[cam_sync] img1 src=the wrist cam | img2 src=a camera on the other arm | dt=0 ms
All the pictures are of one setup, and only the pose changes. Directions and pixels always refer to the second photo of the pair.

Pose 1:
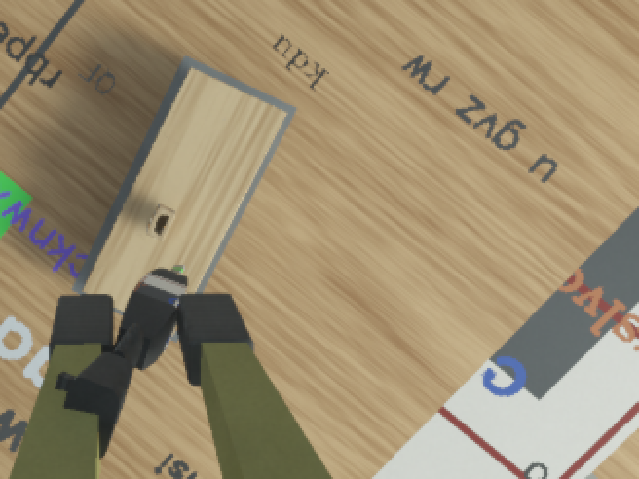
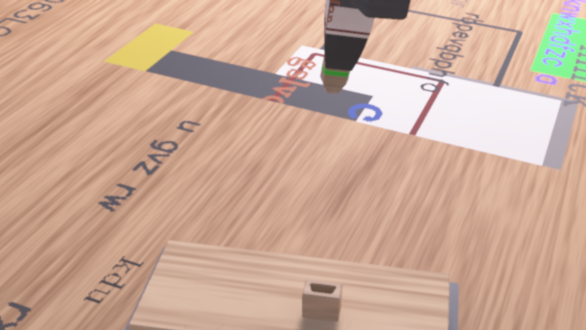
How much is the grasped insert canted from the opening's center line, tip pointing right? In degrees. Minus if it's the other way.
-8
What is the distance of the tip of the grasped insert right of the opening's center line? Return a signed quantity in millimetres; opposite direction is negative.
0.4
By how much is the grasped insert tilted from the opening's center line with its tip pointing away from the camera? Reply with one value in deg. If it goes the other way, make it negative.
11
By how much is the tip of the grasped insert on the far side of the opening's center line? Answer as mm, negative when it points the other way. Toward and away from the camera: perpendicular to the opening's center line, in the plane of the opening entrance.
4.4
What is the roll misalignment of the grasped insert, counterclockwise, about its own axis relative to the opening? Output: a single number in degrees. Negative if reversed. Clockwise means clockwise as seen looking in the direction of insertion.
10

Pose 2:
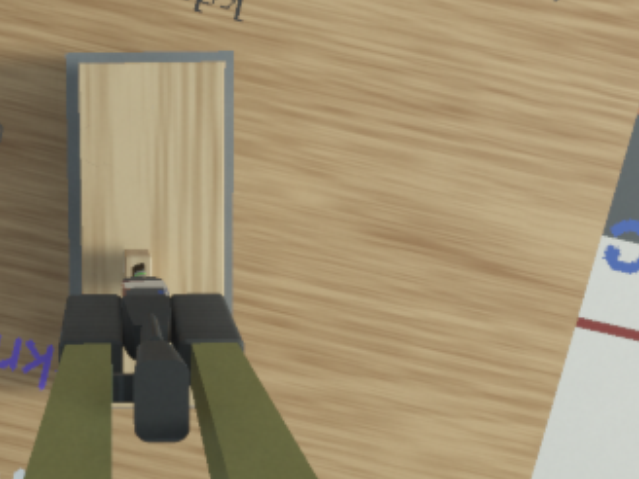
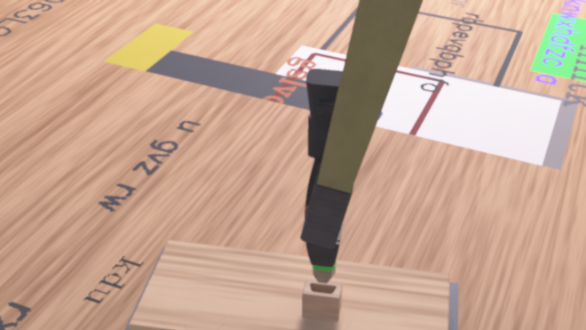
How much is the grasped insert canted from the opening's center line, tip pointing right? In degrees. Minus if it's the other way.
0
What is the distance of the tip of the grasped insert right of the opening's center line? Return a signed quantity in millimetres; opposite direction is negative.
0.0
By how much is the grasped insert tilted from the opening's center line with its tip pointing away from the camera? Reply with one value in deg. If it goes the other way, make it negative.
0
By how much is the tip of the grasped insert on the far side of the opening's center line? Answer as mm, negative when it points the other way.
0.0
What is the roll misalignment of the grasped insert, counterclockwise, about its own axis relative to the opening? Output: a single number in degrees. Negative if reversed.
0

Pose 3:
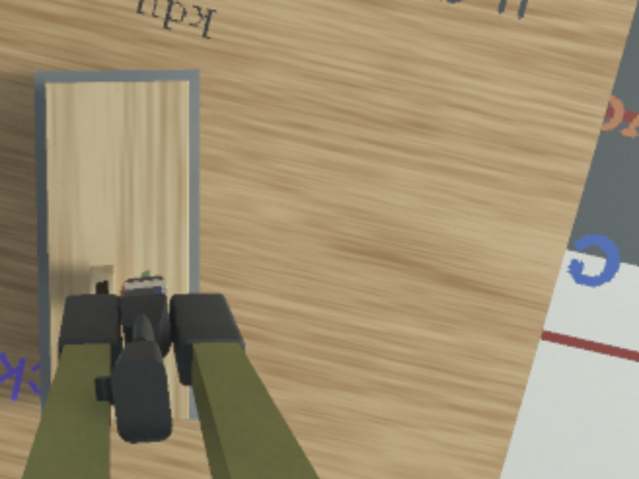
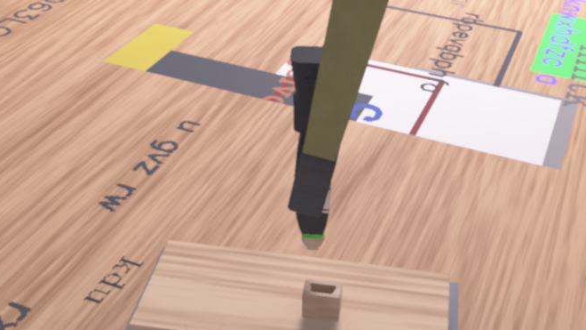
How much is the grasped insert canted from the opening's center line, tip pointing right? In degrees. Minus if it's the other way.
1
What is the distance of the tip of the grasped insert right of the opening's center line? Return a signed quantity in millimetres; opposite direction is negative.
-3.2
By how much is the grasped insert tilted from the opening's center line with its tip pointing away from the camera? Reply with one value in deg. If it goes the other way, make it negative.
4
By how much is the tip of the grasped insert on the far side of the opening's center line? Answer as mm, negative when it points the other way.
11.6
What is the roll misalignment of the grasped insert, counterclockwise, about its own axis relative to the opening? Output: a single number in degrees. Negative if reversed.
6

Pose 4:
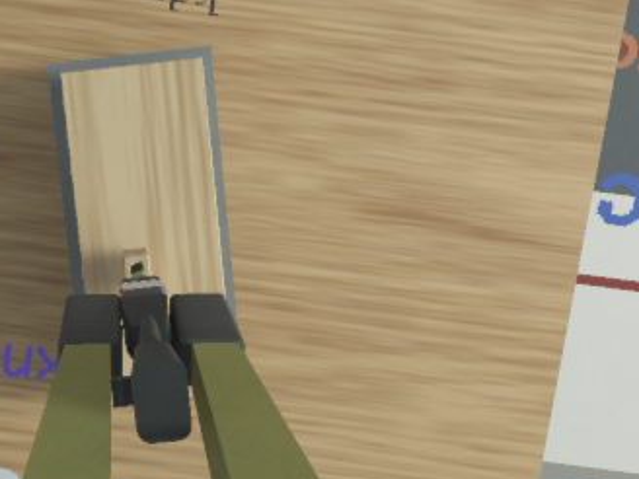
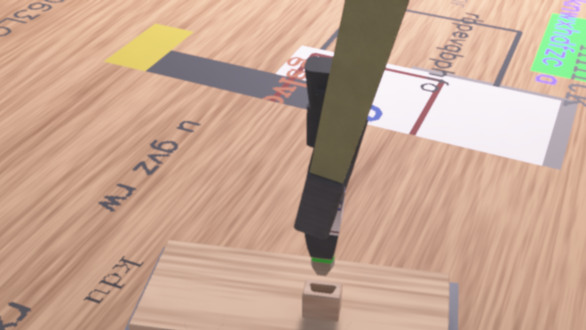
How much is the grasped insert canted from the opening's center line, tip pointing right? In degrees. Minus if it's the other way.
0
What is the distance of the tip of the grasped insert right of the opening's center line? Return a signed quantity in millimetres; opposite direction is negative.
-0.4
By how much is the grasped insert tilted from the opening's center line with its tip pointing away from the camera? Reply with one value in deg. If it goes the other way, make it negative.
0
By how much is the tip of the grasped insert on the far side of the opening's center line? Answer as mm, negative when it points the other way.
0.0
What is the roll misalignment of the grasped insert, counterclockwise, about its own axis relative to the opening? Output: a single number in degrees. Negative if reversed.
0
